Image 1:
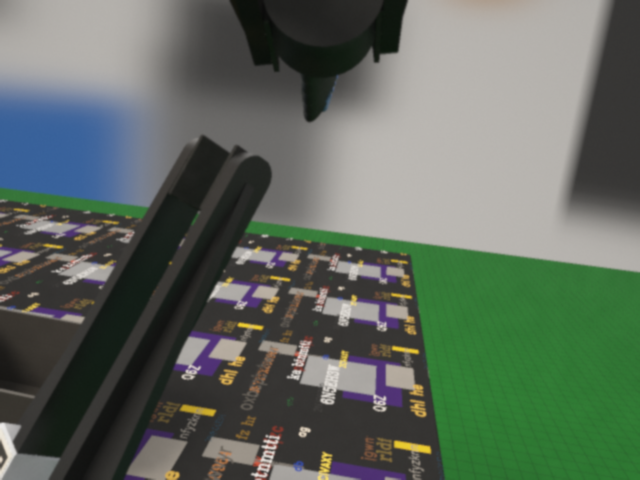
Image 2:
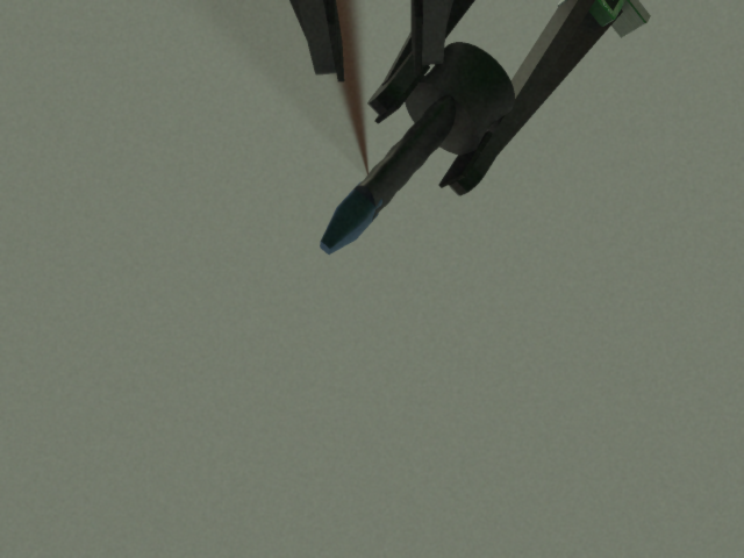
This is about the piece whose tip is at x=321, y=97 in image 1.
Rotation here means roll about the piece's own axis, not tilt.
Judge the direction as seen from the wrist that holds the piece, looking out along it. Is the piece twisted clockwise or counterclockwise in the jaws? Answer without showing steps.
clockwise
